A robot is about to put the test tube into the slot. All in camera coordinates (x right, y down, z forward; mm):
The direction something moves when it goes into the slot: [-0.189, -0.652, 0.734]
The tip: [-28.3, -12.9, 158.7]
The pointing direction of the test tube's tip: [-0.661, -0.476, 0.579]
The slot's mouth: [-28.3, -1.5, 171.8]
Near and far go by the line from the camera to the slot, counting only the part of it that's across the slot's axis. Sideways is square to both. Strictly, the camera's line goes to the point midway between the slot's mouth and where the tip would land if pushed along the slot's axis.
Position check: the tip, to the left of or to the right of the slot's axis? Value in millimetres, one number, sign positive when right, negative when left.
-1.0
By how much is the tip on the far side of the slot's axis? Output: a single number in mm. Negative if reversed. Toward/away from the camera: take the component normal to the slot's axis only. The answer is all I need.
-17.2
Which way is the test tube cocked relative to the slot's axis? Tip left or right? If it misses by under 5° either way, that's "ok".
left
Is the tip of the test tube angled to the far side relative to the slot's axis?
yes
